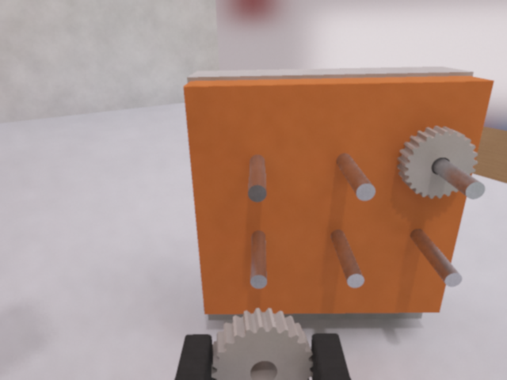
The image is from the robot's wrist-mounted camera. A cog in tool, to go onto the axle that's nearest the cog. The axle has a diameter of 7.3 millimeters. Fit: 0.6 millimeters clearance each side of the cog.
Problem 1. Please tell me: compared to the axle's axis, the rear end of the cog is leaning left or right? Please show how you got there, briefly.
Leading end at [260, 350]
10 mm back along its center line: [263, 372]
If it were straight, that would be at [260, 376]
The difference has a component of 3.4 px right
At about 3.21 px/mm, that's 3.4 / 3.21 = 1.1 mm
Its rear end leans asin(1.1 / 10) = 6° that way, so its leading end points left
Answer: Right
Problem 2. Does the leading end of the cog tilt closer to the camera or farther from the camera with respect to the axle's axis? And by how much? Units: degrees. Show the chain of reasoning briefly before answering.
If it were straight, the cog would be seen about 47° from end-on
It's seen about 39° from end-on
Its rear end leans 47 - 39 = 8° closer to the camera, so its leading end points farther from the camera
Answer: Farther, 8°
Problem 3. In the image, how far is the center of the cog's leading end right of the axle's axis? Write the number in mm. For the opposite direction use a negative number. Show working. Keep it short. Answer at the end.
Leading end at [260, 350], axle at [258, 281]
Gap along the axis ≈ 36.8 mm
Pushed straight on, it lands at [259, 281]
Its miss has a component of 0.9 px right
Scale that way ≈ 2.31 px/mm
Offset = 0.9 / 2.31 = 0.4 mm
Answer: +0.4
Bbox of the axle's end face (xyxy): [250, 275, 267, 288]
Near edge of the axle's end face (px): [258, 274]
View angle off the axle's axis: 38°
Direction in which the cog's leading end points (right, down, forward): [-0.09, -0.24, 0.97]
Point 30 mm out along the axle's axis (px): [259, 334]
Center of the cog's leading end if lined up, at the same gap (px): [259, 350]
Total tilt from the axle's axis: 11°
